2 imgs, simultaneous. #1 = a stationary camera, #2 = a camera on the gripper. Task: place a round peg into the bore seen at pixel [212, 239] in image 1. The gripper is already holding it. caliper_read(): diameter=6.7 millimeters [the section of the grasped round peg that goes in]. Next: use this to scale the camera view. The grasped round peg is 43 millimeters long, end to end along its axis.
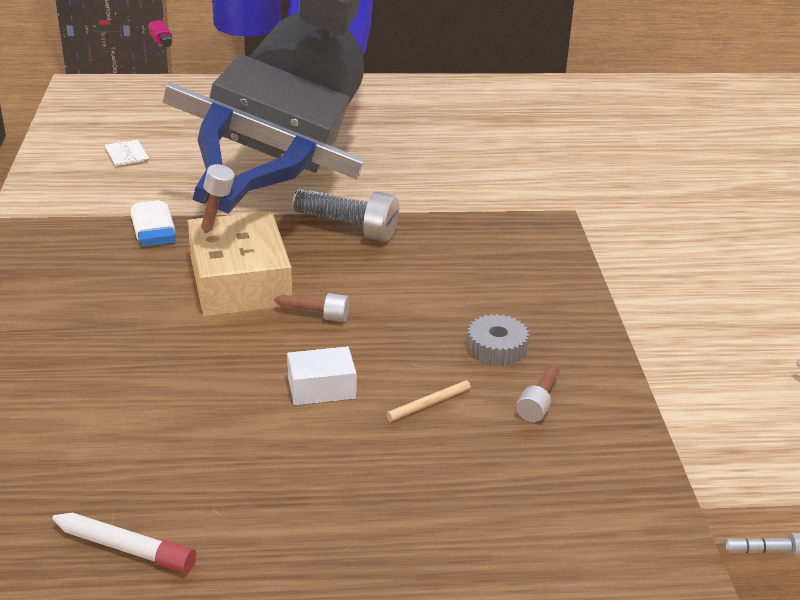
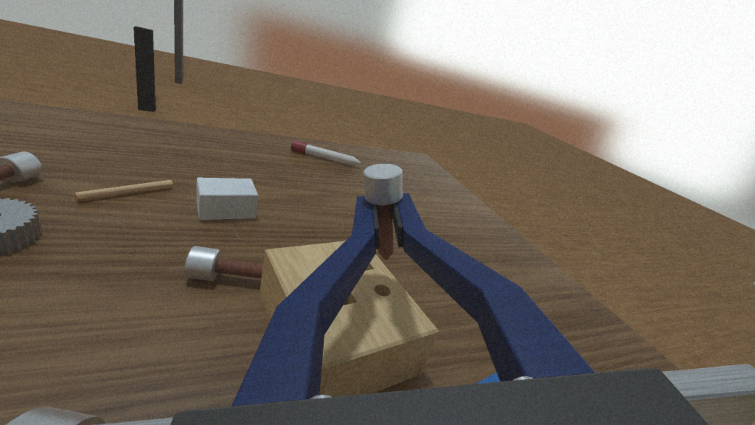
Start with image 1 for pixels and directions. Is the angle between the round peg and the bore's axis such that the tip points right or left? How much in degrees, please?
15° left
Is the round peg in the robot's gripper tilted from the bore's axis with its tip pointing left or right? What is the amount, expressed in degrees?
15° left
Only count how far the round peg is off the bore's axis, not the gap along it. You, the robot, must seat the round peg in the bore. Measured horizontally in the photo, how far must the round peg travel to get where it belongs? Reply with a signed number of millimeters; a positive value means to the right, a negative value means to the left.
+3.6 mm
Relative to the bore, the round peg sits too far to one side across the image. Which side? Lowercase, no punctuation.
left
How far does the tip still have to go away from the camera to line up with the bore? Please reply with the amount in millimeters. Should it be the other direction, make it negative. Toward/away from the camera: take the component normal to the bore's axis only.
8.9
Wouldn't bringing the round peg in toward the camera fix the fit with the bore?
No
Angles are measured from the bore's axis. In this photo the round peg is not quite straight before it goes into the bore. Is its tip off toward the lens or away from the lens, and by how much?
Away from the lens, 6°
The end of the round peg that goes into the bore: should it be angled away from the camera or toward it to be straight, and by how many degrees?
Toward the camera, 6°
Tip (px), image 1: (205, 232)
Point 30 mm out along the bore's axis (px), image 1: (209, 193)
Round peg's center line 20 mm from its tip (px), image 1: (212, 204)
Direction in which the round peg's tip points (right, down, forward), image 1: [-0.30, 0.76, 0.58]
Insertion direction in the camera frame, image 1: [-0.03, 0.83, 0.56]
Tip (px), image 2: (386, 259)
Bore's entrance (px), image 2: (382, 290)
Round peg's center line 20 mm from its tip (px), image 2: (384, 220)
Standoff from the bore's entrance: 9.8 mm
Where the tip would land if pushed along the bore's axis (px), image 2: (380, 276)
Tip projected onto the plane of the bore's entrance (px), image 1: (206, 247)
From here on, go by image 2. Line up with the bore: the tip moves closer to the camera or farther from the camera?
Closer
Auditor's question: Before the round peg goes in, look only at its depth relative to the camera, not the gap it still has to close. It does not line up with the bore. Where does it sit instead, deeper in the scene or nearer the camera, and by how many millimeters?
Deeper in the scene, 9.2 mm
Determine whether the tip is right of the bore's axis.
No
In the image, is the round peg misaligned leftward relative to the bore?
Yes
